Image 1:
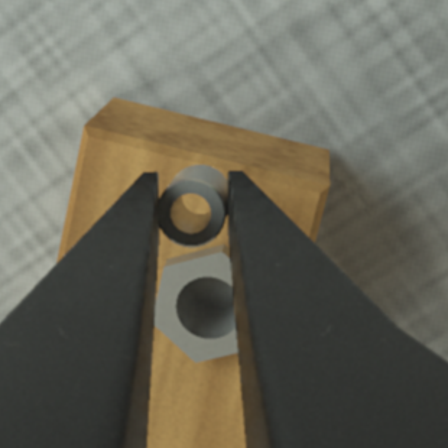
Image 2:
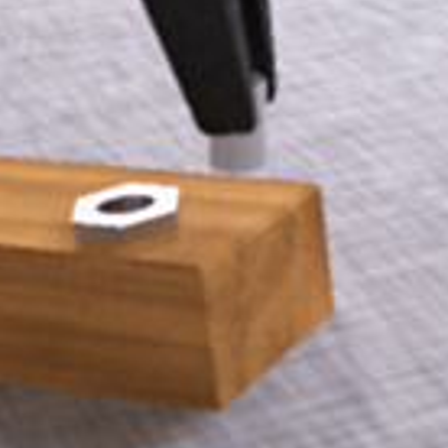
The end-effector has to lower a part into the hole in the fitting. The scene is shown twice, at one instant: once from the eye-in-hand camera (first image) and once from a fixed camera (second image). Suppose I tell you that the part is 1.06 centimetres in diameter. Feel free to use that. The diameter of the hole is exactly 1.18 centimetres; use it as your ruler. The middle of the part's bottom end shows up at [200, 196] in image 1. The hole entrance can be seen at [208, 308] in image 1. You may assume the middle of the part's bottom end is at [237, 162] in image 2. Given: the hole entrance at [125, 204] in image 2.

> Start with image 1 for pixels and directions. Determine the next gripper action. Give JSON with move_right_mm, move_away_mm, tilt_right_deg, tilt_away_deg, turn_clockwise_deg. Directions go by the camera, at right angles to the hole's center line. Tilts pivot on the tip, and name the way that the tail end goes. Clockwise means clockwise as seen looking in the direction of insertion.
{"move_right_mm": 7.6, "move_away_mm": 21.8, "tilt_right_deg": 0, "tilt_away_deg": 7, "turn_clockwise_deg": 0}
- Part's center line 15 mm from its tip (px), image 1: [191, 211]
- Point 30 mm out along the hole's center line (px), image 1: [186, 384]
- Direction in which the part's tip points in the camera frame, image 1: [0.10, -0.09, 0.99]
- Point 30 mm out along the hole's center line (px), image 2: [104, 54]
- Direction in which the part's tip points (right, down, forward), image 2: [-0.05, 0.94, 0.35]
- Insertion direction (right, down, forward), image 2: [0.07, 0.95, 0.30]
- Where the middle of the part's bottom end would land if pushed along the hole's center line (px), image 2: [242, 203]
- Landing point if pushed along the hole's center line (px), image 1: [205, 183]
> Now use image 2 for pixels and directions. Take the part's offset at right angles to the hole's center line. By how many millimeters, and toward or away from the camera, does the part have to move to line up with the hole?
8.1 mm away from the camera.
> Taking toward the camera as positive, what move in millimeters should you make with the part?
-8.1 mm
